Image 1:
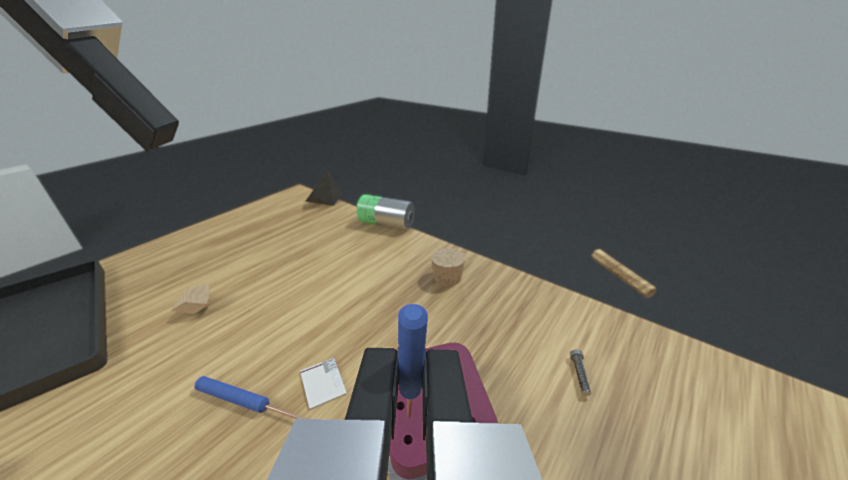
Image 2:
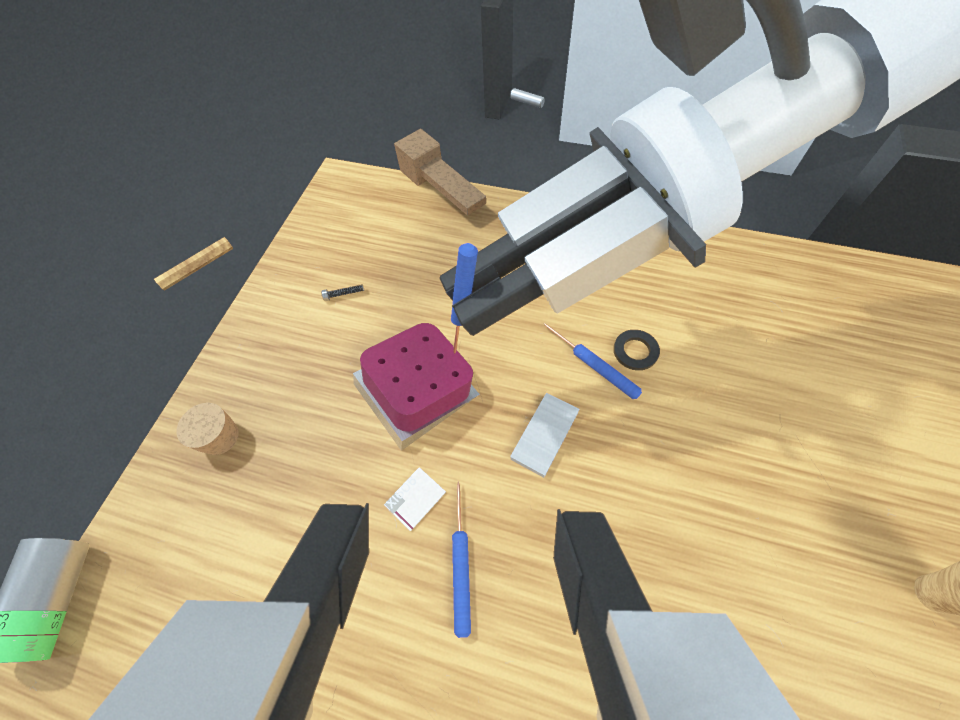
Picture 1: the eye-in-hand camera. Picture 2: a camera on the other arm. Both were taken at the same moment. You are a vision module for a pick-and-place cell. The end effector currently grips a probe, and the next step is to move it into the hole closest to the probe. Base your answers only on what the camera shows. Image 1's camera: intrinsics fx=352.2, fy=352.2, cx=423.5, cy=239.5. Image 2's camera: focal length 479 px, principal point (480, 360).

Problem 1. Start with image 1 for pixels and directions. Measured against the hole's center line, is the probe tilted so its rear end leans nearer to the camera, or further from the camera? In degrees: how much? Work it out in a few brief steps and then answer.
Tip at (409, 417)
50 mm back along its center line: (411, 368)
If it were straight, that would be at (411, 368)
The difference has a component of 0.0 px nearer to the camera
At about 2.51 px/mm, that's 0.0 / 2.51 = 0.0 mm
Its rear end leans asin(0.0 / 50) = 0° that way
Final answer: 0 degrees
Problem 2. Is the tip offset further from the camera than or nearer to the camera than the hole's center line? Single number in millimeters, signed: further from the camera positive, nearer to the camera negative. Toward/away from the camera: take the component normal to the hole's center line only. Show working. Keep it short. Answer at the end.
Image 1: tip at (409, 417), hole at (408, 439)
Image 2: tip at (454, 353), hole at (455, 373)
Let g be the gap along the axis, d the offset away from image 1's camera, and s the offset to the right in image 1
s ≈ 0.1 mm
In image 1 it looks 9.2 mm out along the axis: 0.29 g + 0.96 d = 9.2
In image 2 it looks 12.3 mm out along the axis: 0.56 g - 0.37 d + 0.74 s = 12.3
Solving: g = 23.5 mm, d = 2.5 mm
Final answer: +2.5
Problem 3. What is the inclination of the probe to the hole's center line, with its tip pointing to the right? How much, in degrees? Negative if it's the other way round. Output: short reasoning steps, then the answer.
Tip at (409, 417)
50 mm back along its center line: (411, 368)
If it were straight, that would be at (411, 368)
The difference has a component of 0.0 px to the left
At about 2.62 px/mm, that's 0.0 / 2.62 = 0.0 mm
Its rear end leans asin(0.0 / 50) = 0° that way
Final answer: 0
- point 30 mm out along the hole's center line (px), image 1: (408, 418)
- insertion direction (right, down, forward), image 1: [-0.04, 0.72, 0.69]
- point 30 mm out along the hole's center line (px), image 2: (459, 346)
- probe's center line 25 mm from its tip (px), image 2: (457, 328)
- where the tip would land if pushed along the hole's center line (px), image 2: (451, 374)
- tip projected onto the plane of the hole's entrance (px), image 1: (408, 434)
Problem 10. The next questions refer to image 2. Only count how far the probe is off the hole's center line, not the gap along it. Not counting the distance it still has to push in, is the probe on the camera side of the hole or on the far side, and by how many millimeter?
On the camera side, 1.1 mm.
